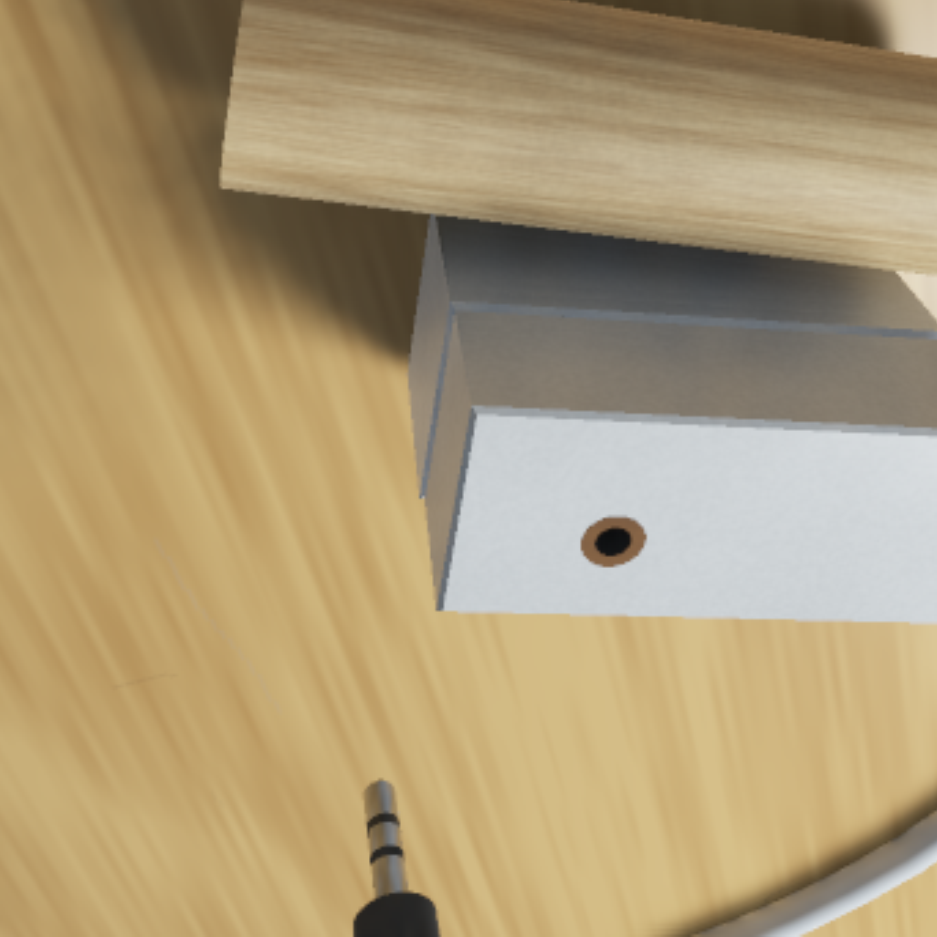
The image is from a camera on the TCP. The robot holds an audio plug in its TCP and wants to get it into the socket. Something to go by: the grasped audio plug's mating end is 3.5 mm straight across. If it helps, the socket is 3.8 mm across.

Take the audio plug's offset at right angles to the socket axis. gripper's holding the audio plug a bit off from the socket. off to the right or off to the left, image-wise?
to the left
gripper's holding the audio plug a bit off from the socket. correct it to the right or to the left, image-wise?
to the right
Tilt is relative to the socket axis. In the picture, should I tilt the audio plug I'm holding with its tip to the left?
No
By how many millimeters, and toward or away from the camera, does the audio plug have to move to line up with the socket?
28.7 mm toward the camera.
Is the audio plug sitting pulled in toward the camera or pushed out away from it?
Pushed out away from the camera, 28.7 mm.
